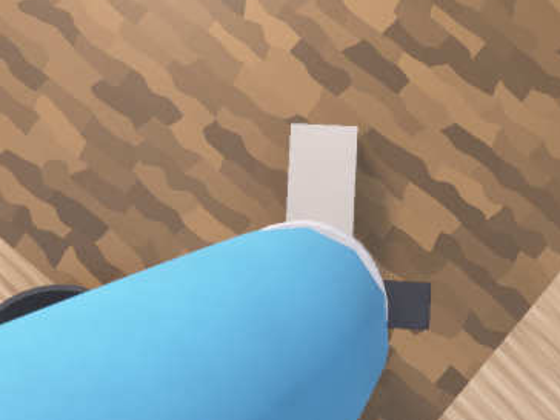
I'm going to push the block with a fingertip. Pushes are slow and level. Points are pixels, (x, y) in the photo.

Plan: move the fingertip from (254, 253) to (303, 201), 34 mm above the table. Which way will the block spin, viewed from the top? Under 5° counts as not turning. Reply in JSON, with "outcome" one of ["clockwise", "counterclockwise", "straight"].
{"outcome": "counterclockwise"}
